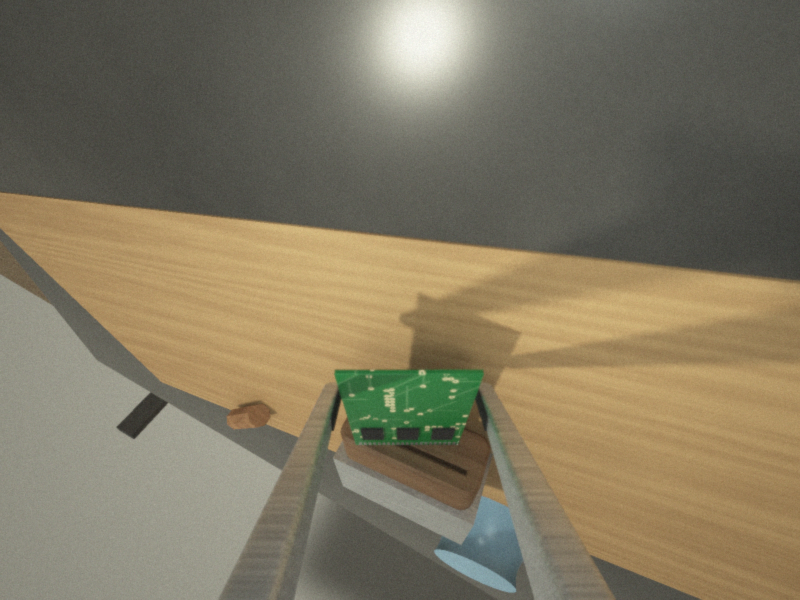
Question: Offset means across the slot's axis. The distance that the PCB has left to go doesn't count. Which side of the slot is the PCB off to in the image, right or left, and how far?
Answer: Left, 4.4 mm
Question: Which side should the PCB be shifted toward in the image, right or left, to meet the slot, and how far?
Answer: Right, 4.4 mm
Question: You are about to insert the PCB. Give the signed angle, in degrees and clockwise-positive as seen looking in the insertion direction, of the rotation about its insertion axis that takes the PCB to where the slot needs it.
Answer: +24°
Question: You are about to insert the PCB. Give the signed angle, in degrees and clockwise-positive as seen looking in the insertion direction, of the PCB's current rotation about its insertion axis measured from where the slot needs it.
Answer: -24°
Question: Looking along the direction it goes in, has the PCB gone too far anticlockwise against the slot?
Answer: Yes
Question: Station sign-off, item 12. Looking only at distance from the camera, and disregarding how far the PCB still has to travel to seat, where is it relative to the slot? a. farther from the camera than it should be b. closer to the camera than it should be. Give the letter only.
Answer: a
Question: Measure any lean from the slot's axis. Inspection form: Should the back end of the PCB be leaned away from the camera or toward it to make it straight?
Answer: The back end should be leaned 4° away from the camera.
